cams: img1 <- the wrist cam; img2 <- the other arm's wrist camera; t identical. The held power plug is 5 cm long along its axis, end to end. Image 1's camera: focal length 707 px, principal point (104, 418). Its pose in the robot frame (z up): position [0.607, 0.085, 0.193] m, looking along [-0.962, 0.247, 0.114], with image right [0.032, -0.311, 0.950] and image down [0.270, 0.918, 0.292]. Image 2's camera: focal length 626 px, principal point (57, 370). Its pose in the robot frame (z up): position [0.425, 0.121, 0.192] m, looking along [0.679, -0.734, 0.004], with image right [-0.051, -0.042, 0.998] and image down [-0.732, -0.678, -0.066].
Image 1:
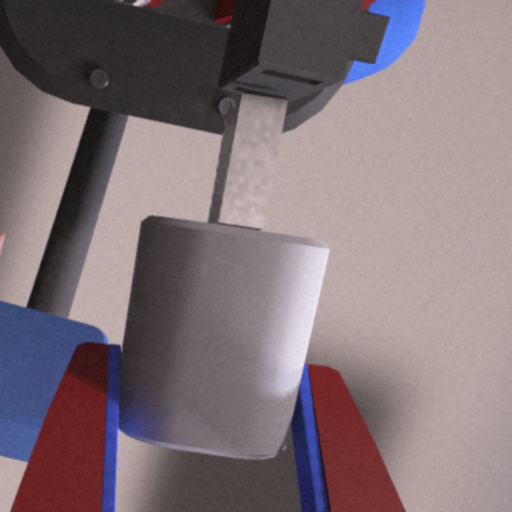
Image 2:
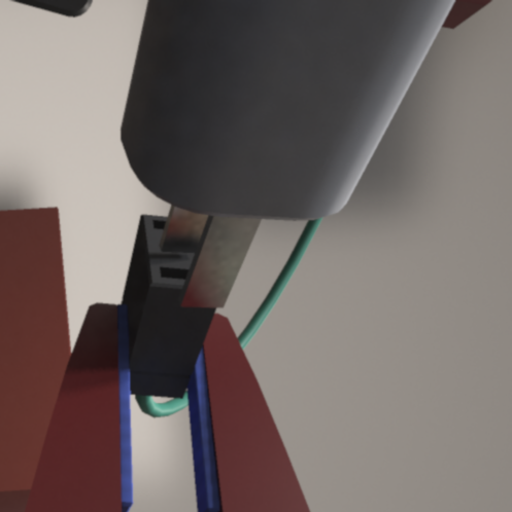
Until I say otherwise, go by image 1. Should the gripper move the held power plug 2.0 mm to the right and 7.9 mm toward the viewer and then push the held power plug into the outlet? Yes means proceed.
No. Roll the held power plug 7° clockwise, as seen from its back end. Then make that move, and push it straight in.

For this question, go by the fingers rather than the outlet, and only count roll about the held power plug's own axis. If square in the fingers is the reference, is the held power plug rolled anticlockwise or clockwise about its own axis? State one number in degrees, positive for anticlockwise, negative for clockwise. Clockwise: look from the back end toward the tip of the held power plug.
4
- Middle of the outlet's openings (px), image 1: (274, 86)
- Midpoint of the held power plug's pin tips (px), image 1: (256, 102)
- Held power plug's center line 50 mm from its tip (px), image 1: (195, 430)
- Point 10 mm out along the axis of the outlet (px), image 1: (257, 164)
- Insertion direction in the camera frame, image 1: [0.18, -0.95, -0.26]
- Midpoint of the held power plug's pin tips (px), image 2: (189, 277)
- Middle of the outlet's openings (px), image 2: (179, 249)
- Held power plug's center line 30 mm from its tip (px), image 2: (264, 69)
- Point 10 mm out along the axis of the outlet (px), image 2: (195, 193)
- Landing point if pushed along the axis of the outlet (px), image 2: (187, 281)
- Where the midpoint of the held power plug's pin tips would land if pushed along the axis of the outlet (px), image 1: (257, 95)
